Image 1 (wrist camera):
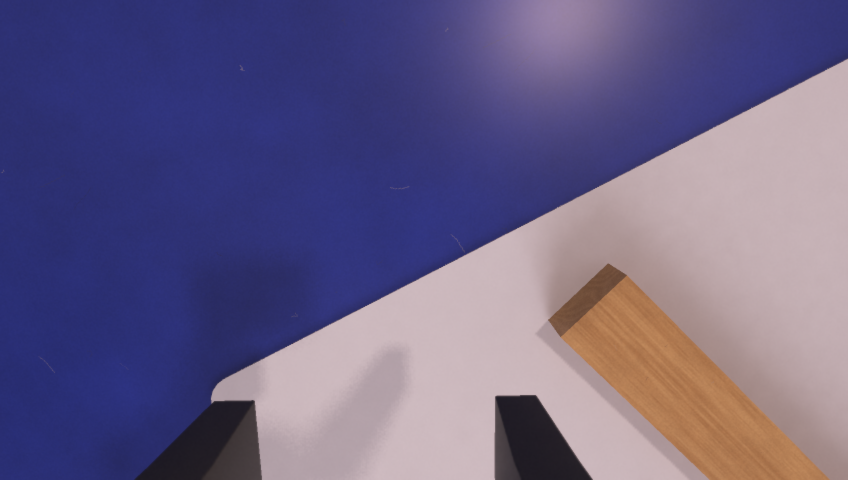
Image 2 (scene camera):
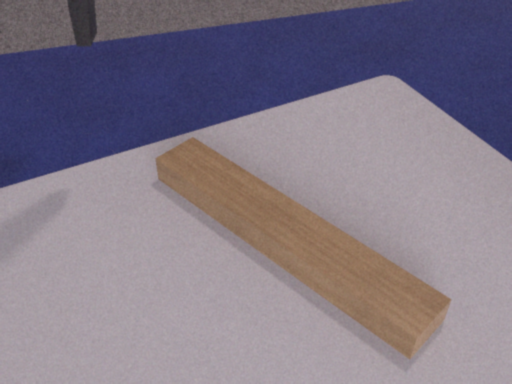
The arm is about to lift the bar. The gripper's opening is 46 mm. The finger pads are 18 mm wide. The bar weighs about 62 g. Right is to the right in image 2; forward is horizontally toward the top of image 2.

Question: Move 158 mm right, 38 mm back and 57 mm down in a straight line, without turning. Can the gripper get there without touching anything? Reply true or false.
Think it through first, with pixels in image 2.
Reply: Path of the gripper's tip: [38, 38] to [321, 163]
Height above the table: 93 mm to 36 mm
Nothing is in the way.
Answer: true
